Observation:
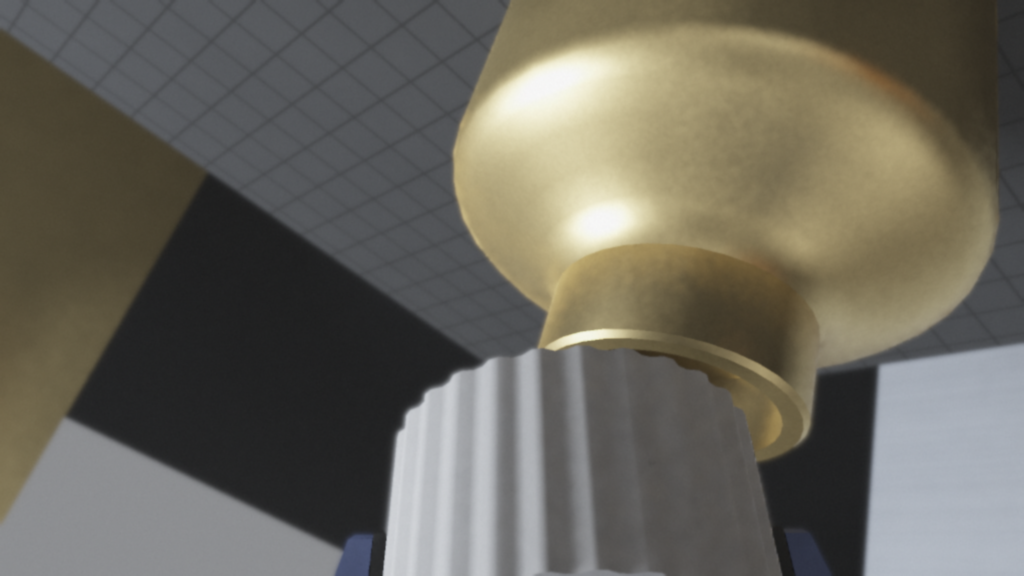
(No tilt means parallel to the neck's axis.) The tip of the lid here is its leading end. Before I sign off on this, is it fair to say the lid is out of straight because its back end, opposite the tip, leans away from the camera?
No

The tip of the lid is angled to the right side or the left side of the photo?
It is angled to the left side.

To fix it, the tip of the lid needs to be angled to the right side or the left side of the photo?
It needs to be angled to the right side.

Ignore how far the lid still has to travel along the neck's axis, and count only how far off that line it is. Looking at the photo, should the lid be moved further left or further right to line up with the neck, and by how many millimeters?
Further right, 11.2 mm

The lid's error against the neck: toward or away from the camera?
Toward

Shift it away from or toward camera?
Away
